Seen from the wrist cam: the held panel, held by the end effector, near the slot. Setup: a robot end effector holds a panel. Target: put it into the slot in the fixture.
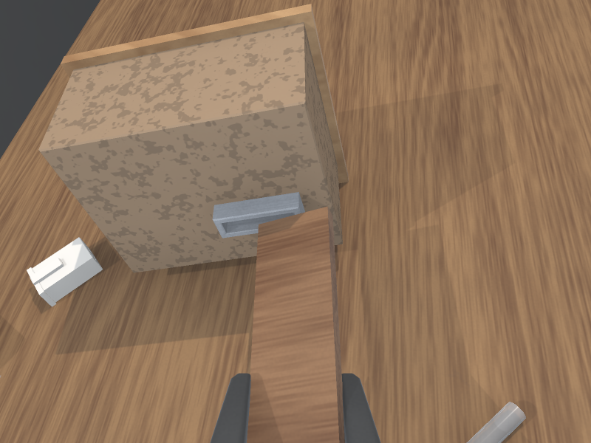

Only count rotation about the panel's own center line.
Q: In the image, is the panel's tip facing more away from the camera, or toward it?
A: Away
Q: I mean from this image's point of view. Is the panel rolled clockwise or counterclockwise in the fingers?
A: Counterclockwise
